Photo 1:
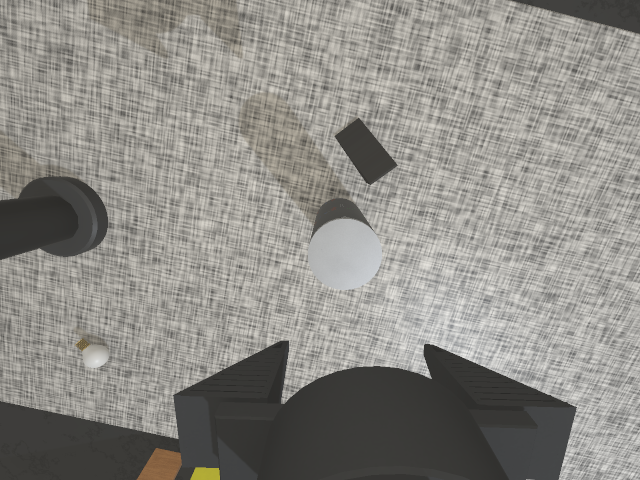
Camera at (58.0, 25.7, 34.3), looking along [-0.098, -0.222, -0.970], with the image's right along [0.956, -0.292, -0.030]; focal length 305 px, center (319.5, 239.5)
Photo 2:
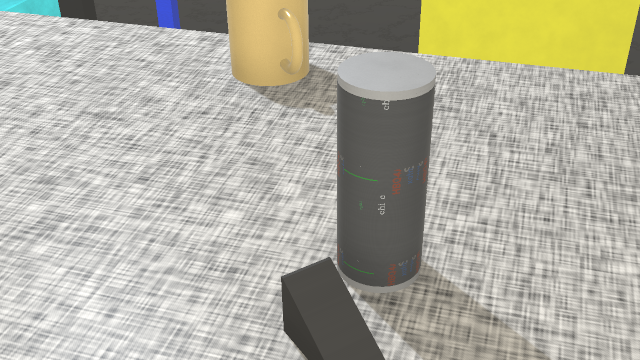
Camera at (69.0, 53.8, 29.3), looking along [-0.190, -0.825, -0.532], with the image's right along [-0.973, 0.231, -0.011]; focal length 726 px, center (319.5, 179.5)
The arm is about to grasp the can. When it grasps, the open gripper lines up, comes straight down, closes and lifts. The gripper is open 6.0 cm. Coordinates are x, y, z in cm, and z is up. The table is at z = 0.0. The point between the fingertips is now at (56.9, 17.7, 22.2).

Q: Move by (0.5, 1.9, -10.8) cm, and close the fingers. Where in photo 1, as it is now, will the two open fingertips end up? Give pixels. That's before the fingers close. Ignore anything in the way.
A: (304, 243) and (382, 244)

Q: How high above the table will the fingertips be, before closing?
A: 11.4 cm

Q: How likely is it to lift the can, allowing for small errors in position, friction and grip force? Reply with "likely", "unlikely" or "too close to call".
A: likely
